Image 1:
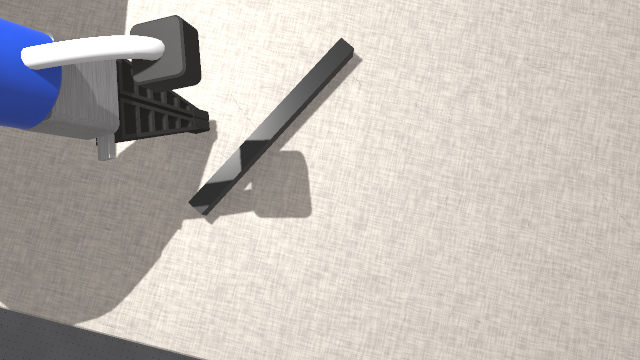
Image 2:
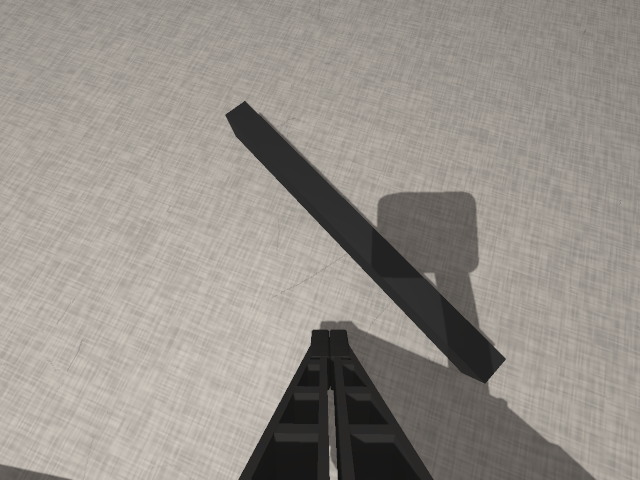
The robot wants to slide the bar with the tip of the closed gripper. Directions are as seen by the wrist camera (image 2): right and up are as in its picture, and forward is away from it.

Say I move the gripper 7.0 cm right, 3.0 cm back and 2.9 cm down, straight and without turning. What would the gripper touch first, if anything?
Nothing

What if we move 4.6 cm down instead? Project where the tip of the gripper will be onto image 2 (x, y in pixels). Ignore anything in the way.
(329, 427)

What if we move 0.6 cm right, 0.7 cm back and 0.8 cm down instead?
(341, 365)

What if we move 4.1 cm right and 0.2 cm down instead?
(403, 348)

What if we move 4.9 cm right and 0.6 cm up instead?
(417, 333)

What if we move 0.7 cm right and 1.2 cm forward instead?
(339, 336)
